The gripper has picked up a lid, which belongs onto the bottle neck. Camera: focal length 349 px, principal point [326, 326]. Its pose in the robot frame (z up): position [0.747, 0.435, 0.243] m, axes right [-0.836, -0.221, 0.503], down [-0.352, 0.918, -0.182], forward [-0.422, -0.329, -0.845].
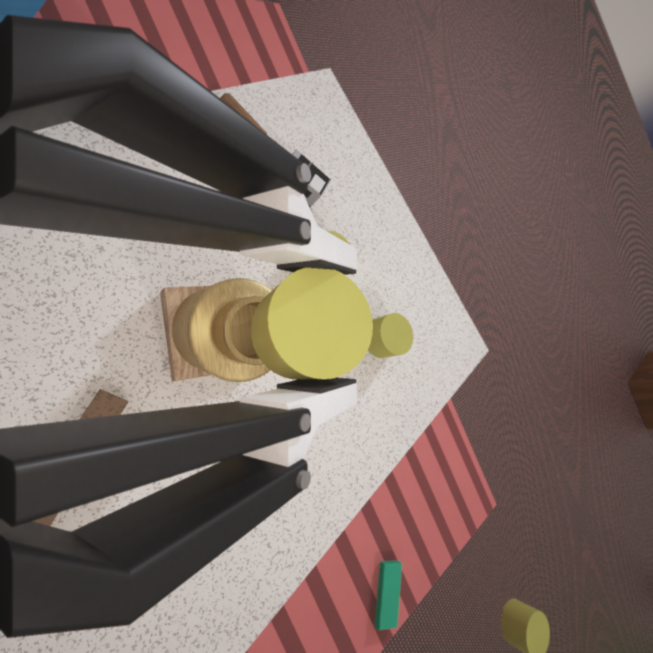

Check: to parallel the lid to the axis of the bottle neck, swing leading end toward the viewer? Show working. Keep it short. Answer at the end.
Leading end at [298, 331]
20 mm back along its center line: [318, 323]
If it were straight, that would be at [326, 332]
The difference has a component of 7.0 px toward the viewer
At about 2.61 px/mm, that's 7.0 / 2.61 = 2.7 mm
Its tail end leans asin(2.7 / 20) = 8° that way, so its leading end points away from the viewer
Final answer: yes
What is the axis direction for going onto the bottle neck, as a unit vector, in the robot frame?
[0.08, -0.16, -0.98]
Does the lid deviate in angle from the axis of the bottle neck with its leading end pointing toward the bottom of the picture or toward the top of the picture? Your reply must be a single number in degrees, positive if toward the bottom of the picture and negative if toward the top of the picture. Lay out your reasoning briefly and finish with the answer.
Leading end at [298, 331]
20 mm back along its center line: [318, 323]
If it were straight, that would be at [326, 332]
The difference has a component of 8.8 px toward the top of the picture
At about 3.05 px/mm, that's 8.8 / 3.05 = 2.9 mm
Its tail end leans asin(2.9 / 20) = 8° that way, so its leading end points toward the bottom of the picture
Final answer: 8
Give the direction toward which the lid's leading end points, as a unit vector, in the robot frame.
[-0.09, -0.07, -0.99]
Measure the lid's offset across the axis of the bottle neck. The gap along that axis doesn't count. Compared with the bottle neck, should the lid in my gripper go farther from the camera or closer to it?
It should go closer to the camera.
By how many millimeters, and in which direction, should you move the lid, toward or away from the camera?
2.4 mm toward the camera
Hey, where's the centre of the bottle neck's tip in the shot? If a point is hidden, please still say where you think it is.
[258, 330]
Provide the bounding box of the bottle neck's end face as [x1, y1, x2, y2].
[224, 297, 288, 363]
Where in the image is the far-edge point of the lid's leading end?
[340, 332]
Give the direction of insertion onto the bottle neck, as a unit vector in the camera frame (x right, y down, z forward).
[-0.53, 0.00, 0.85]
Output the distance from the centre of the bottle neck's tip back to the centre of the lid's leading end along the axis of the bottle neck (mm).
35.7 mm
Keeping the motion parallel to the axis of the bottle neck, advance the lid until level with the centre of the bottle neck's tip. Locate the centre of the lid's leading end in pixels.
[263, 330]
